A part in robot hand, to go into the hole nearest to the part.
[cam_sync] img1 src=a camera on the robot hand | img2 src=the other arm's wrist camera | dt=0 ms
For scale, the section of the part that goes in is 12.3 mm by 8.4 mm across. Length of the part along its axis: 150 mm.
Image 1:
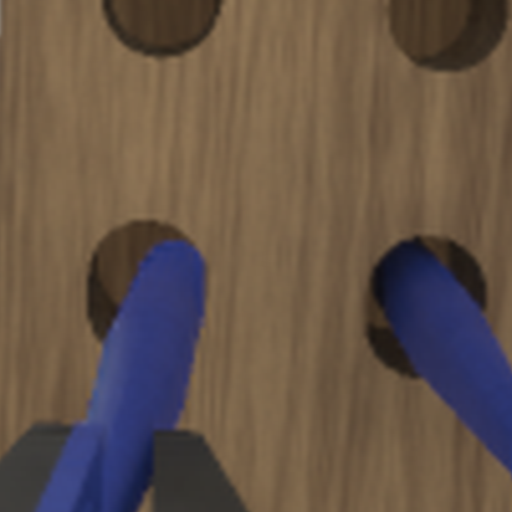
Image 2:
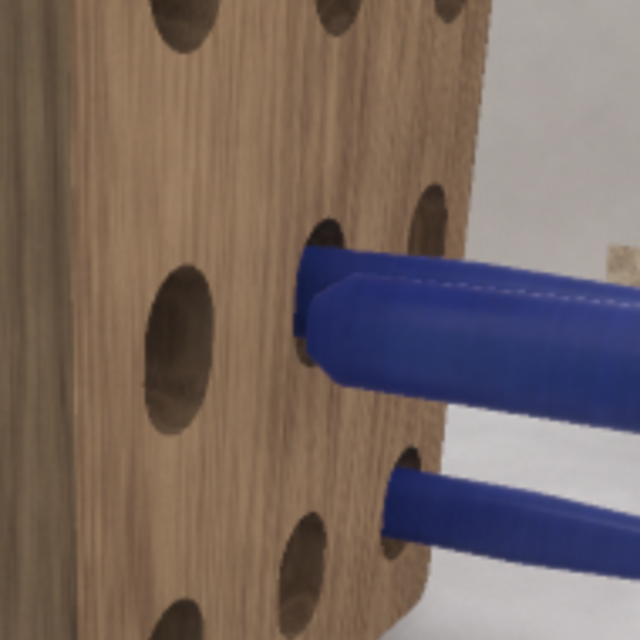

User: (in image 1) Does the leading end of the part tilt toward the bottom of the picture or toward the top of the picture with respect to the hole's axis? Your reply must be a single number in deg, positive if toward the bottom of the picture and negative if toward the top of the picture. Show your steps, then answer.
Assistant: Leading end at (174, 283)
50 mm back along its center line: (147, 364)
If it were straight, that would be at (174, 367)
The difference has a component of 2.3 px toward the top of the picture
At about 9.66 px/mm, that's 2.3 / 9.66 = 0.2 mm
Its back end leans asin(0.2 / 50) = 0° that way
Final answer: 0

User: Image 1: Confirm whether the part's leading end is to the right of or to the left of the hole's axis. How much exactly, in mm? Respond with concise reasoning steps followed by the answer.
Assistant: Leading end at (174, 283), hole at (145, 291)
Gap along the axis ≈ 15.6 mm
Pushed straight in, it lands at (175, 263)
Its miss has a component of 29.1 px to the right
Scale that way ≈ 7.36 px/mm
Offset = 29.1 / 7.36 = 4.0 mm
Final answer: right, 4.0 mm

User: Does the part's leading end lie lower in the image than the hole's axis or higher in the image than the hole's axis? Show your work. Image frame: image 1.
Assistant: Leading end at (174, 283), hole at (145, 291)
Gap along the axis ≈ 15.6 mm
Pushed straight in, it lands at (175, 263)
Its miss has a component of 28.4 px toward the top of the picture
Scale that way ≈ 7.25 px/mm
Offset = 28.4 / 7.25 = 3.9 mm
Final answer: higher

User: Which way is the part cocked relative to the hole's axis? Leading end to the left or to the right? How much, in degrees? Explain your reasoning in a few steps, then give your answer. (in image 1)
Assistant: Leading end at (174, 283)
50 mm back along its center line: (147, 364)
If it were straight, that would be at (174, 367)
The difference has a component of 26.4 px to the left
At about 9.88 px/mm, that's 26.4 / 9.88 = 2.7 mm
Its back end leans asin(2.7 / 50) = 3° that way, so its leading end points to the right
Final answer: right, 3°
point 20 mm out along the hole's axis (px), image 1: (143, 319)
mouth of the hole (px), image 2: (179, 352)
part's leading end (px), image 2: (317, 325)
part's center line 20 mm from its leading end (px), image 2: (487, 349)
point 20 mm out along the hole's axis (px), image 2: (336, 374)
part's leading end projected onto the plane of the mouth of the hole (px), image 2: (196, 310)

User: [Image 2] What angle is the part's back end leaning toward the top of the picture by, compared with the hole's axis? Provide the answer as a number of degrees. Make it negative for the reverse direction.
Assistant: -1
